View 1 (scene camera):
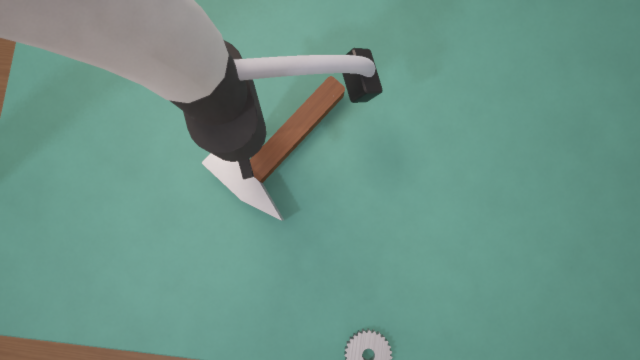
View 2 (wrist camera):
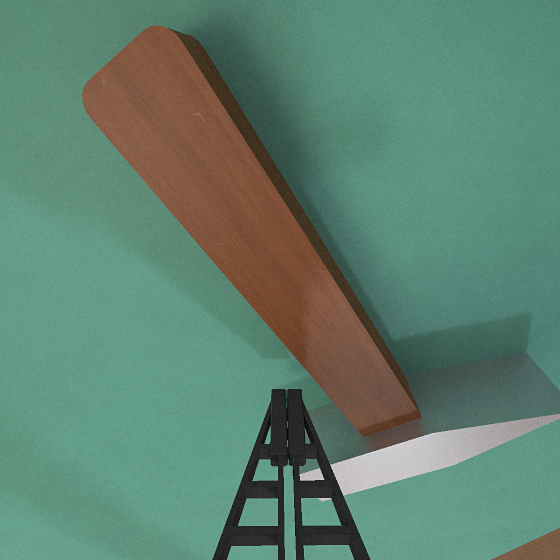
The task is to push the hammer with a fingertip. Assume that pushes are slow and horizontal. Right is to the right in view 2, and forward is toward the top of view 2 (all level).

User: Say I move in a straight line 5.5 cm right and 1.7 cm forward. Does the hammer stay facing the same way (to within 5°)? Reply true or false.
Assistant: false
